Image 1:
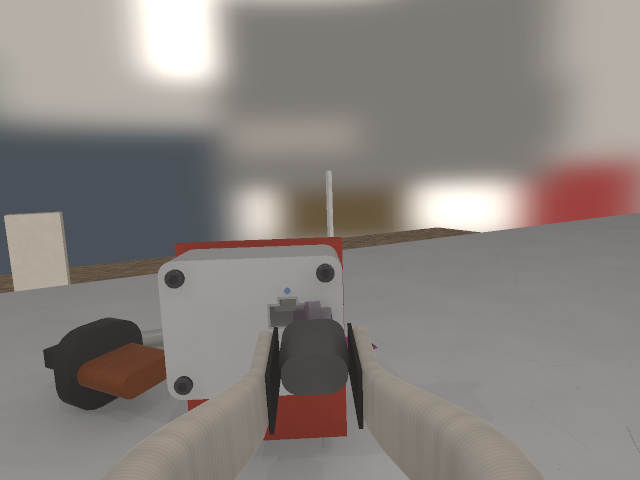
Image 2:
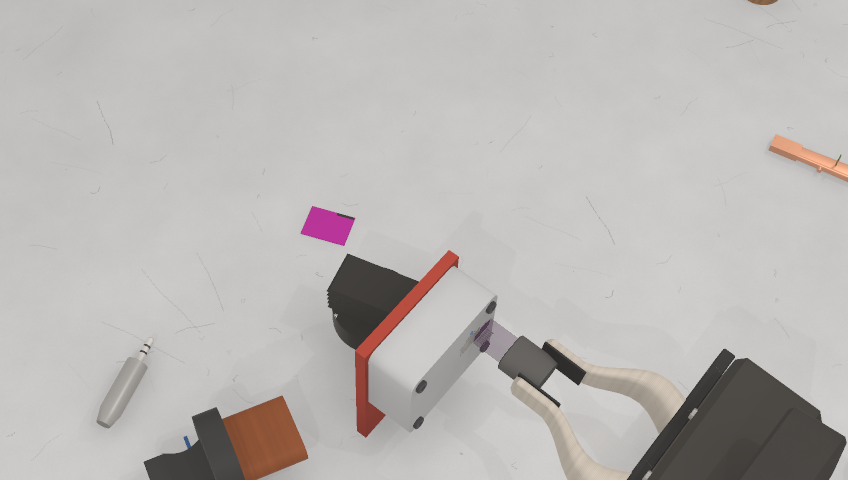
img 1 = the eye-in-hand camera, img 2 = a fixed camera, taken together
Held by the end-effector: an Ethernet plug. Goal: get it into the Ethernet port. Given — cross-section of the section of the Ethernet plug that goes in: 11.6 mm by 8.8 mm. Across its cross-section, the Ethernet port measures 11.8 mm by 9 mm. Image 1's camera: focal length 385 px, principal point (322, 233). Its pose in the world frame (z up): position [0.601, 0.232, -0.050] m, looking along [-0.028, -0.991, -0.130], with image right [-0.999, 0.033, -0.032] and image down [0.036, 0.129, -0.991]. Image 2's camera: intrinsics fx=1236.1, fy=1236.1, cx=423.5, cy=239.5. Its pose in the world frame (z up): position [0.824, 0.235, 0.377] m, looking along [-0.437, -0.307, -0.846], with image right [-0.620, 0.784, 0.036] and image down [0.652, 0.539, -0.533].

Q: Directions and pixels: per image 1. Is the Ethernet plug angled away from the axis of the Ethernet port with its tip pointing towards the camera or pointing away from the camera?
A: Towards
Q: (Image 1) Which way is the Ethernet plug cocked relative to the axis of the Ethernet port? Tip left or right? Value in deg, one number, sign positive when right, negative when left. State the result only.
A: 0
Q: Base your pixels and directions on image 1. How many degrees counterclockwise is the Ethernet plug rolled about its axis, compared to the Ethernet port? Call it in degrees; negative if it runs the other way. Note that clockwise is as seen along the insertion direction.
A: +1
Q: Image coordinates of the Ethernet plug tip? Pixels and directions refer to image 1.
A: (313, 317)
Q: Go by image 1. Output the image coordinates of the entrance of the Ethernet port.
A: (288, 315)
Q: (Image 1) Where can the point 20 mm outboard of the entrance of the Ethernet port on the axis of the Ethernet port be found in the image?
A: (284, 340)
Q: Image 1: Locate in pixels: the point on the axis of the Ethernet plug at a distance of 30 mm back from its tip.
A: (314, 365)
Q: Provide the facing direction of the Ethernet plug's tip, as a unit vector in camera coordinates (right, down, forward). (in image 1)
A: [-0.04, -0.18, 0.98]
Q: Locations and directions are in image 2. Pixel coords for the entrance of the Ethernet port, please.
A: (469, 341)
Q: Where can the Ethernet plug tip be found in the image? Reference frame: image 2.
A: (481, 330)
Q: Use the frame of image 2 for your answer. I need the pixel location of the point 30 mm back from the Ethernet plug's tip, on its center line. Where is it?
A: (538, 372)
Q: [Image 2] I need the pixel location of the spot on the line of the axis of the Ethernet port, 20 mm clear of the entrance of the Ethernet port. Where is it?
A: (507, 368)
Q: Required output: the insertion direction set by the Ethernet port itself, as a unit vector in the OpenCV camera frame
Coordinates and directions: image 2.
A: [-0.78, -0.54, 0.31]
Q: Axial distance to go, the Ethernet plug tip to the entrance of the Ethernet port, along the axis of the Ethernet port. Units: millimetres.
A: 0.6 mm
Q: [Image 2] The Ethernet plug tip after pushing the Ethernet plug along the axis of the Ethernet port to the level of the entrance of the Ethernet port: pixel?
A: (480, 329)
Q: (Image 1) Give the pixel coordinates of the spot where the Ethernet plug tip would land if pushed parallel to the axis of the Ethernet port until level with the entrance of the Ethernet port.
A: (313, 316)
